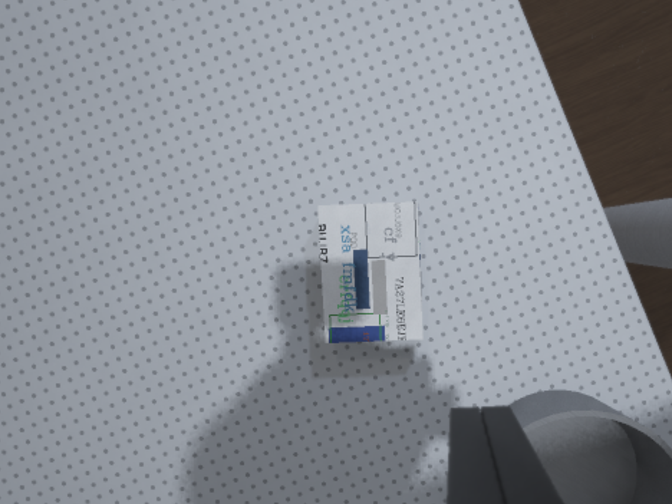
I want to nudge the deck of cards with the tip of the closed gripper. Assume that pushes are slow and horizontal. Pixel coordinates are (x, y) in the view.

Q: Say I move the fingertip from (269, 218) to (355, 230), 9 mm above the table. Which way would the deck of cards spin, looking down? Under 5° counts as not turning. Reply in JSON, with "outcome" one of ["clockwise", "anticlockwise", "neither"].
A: {"outcome": "clockwise"}
